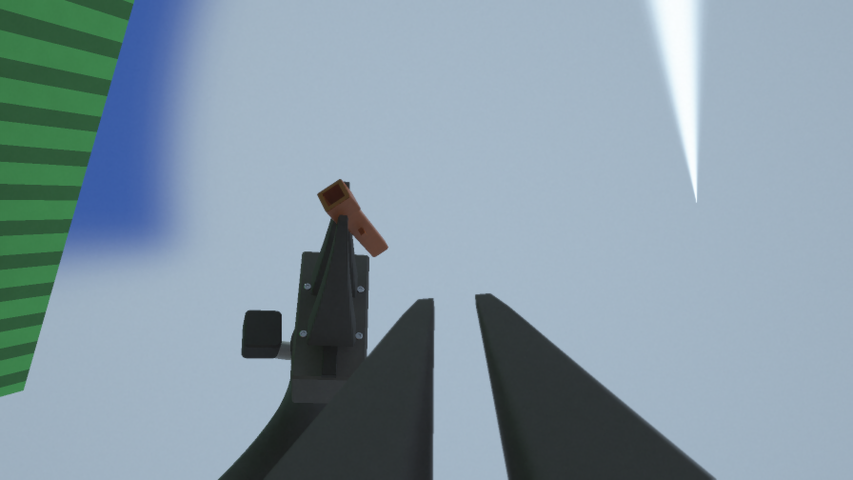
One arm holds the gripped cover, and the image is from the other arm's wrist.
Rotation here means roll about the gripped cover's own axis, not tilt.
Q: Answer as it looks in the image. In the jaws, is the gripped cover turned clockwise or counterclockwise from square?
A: Counterclockwise
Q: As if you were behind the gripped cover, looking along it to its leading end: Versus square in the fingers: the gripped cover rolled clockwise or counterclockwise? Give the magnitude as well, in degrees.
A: Clockwise, 25.5°
